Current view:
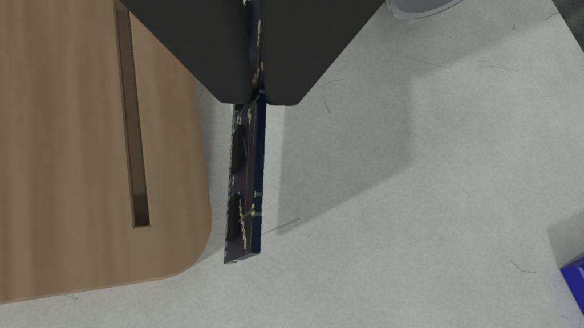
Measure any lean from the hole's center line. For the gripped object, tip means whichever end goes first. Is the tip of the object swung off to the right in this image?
No.
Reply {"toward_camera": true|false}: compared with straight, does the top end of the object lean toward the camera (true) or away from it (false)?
{"toward_camera": true}
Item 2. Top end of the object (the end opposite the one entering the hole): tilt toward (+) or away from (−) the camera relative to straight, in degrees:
3°
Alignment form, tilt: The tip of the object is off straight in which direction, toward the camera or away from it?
The tip is off straight by 3° away from the camera.
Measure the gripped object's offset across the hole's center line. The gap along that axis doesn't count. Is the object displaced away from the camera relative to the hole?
No
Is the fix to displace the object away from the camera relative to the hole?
Yes
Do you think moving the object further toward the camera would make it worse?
Yes
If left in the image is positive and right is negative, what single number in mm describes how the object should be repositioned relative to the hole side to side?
+24 mm
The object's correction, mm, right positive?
-24 mm
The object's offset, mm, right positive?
24 mm
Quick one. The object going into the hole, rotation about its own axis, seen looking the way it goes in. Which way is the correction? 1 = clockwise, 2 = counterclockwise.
2
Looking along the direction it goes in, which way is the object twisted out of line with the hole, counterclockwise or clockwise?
It's twisted 11° clockwise out of line.
